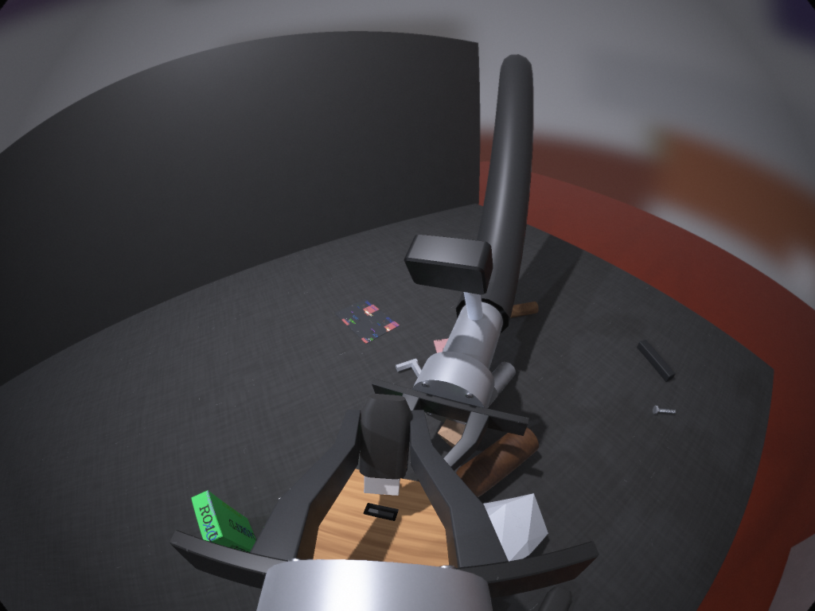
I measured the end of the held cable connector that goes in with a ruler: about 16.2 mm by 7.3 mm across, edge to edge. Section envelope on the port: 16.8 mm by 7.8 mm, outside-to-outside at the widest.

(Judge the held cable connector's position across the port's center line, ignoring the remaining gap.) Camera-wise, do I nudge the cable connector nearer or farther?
nearer
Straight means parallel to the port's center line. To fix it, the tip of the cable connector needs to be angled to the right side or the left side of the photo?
It needs to be angled to the right side.
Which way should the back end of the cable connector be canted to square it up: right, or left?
It should be canted left.
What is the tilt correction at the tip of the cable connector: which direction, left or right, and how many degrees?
Right, 7°
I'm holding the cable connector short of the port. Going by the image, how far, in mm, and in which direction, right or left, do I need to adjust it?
1.3 mm, left
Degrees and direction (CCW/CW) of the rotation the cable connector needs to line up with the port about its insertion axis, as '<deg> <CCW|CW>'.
14 CW
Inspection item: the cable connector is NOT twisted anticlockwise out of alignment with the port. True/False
False
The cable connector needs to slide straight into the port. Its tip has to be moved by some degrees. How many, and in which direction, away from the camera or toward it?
19 degrees, away from the camera.
